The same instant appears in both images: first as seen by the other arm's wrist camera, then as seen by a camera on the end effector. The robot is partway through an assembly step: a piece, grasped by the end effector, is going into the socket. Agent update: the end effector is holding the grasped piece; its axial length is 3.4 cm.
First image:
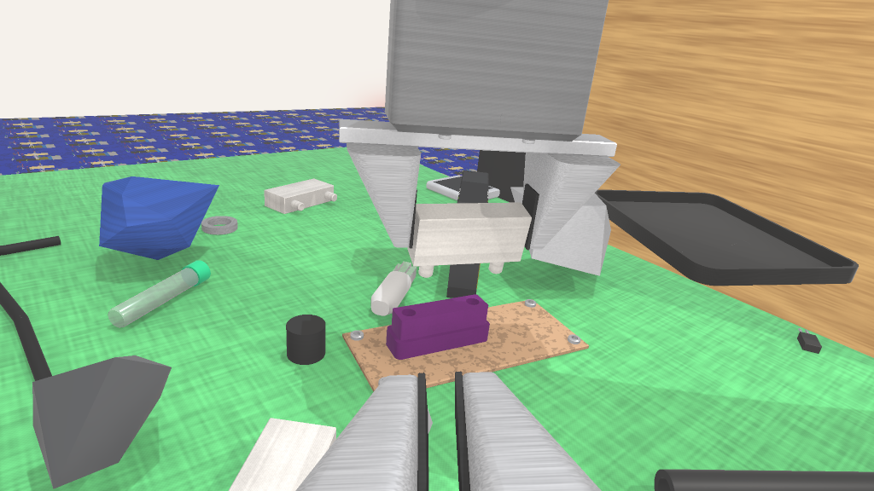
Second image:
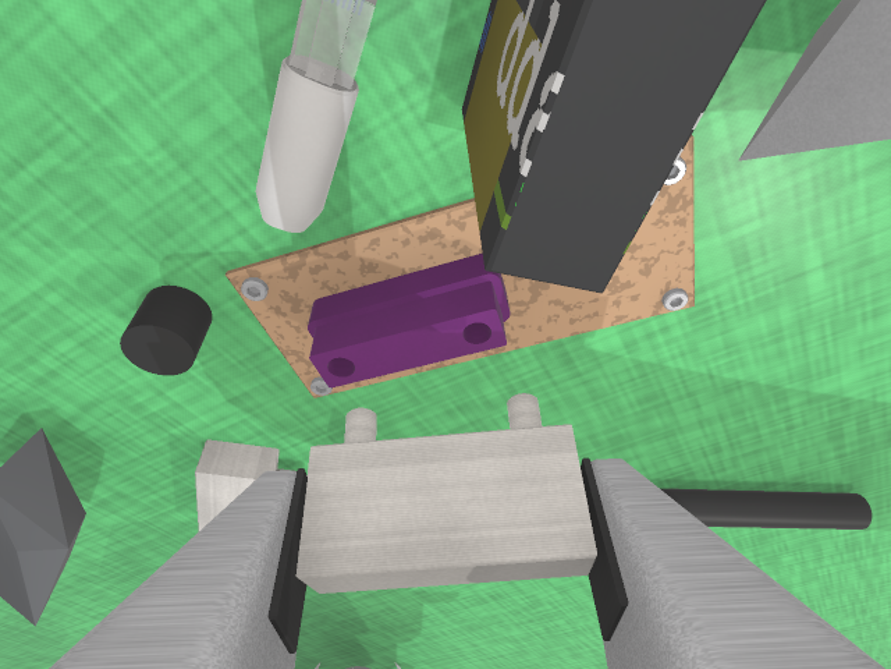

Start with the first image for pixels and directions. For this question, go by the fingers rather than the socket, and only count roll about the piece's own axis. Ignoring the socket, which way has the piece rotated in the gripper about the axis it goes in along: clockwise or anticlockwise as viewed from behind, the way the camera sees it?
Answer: anticlockwise
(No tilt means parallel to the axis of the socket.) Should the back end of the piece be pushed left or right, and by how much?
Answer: Left, 3°
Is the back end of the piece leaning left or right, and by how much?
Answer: Right, 3°
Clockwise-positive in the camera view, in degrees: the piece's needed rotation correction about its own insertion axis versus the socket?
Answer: -11°
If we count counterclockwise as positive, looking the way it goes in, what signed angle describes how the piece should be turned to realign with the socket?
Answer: 11°
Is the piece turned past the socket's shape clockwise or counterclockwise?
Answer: clockwise
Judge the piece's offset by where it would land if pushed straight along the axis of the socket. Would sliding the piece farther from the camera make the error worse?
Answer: Yes
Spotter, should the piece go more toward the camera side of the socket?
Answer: Yes
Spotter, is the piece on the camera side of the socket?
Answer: No
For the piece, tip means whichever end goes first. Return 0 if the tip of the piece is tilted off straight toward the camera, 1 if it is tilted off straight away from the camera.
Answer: 1
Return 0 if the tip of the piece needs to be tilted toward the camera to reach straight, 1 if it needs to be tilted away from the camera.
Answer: 0
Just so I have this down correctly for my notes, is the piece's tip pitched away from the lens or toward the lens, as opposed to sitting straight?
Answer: Away
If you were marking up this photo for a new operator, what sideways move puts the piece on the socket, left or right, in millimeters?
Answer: Left, 7 mm
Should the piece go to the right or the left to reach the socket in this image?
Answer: The left
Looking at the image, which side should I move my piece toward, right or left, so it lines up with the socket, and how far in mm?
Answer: Left, 7 mm
